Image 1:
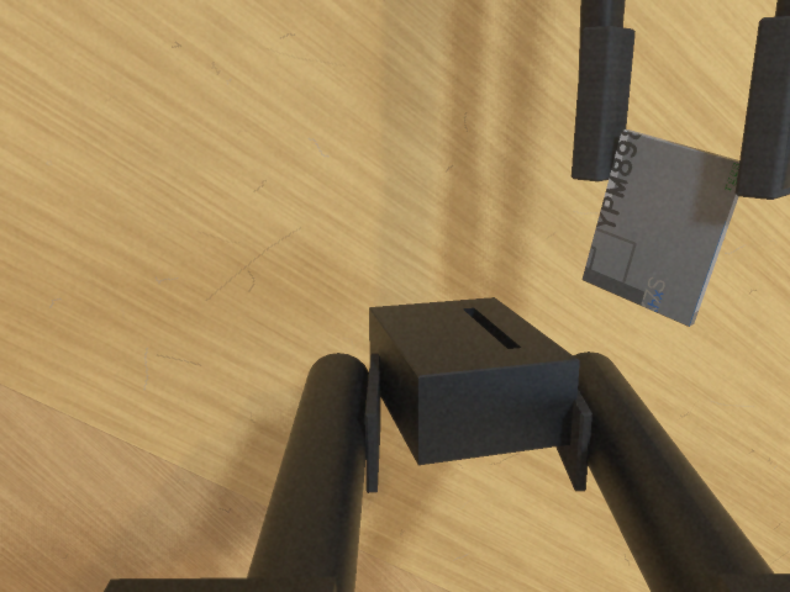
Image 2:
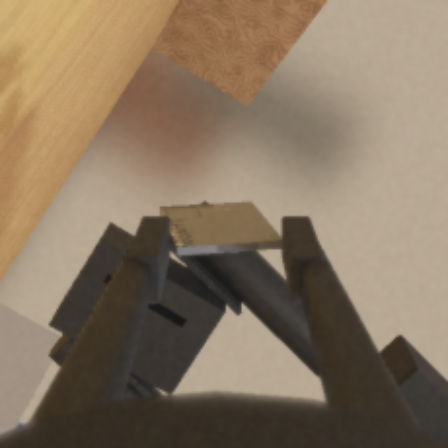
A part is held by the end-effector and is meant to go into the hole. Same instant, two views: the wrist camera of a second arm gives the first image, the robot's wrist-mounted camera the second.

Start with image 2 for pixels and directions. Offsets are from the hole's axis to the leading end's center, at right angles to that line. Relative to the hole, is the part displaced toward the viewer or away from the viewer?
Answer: Toward the viewer

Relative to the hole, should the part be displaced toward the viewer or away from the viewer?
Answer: Away from the viewer

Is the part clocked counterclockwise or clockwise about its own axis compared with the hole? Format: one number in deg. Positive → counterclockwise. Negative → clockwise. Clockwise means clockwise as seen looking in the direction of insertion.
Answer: 31.7

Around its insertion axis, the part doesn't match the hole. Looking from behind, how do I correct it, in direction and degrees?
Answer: Clockwise by 31.7°

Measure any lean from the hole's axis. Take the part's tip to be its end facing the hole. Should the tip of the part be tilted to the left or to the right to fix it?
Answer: The tip should be tilted to the right.
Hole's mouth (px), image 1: (489, 326)
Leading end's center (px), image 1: (635, 301)
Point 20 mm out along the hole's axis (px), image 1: (493, 224)
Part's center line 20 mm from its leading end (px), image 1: (664, 207)
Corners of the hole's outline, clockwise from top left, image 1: (462, 308), (474, 307), (522, 347), (507, 349)
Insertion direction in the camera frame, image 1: [0.00, 0.96, 0.28]
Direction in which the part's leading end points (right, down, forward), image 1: [-0.14, 0.90, 0.42]
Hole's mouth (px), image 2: (145, 300)
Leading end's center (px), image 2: (206, 207)
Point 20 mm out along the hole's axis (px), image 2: (136, 332)
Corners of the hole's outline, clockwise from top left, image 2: (108, 273), (187, 319), (182, 327), (103, 281)
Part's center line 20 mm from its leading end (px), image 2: (220, 231)
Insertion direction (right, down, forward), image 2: [0.01, -0.16, 0.99]
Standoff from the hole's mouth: 2.6 mm
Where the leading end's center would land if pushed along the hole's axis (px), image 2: (206, 205)
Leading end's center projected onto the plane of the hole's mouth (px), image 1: (634, 313)

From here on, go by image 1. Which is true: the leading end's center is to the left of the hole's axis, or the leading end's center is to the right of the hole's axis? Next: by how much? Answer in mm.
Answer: 27.6 mm right

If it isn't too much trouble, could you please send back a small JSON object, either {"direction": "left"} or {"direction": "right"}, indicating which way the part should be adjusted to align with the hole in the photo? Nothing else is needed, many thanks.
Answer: {"direction": "left"}
